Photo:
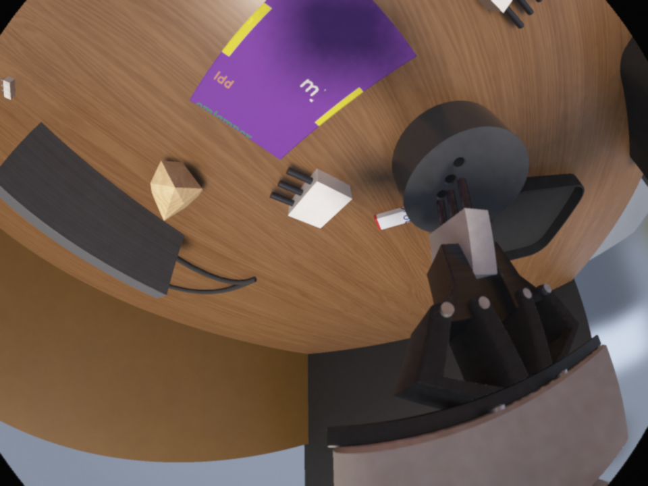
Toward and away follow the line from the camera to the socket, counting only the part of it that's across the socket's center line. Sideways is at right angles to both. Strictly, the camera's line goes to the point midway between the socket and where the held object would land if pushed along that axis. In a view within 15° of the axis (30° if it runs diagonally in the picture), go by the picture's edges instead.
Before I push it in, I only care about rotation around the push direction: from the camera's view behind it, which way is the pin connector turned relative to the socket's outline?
Counterclockwise

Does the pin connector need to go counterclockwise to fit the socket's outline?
No

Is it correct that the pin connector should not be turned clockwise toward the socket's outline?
No

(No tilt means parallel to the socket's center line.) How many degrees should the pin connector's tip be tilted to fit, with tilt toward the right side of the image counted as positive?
-15°

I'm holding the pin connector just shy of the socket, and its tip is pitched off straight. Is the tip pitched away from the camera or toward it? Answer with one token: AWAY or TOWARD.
TOWARD

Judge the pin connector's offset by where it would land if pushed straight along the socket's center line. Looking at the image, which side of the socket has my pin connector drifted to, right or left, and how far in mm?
Left, 3 mm

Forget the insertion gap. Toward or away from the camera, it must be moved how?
Away from the camera

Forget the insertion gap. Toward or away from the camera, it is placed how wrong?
Too much toward the camera

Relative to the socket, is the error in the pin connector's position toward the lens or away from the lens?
Toward the lens
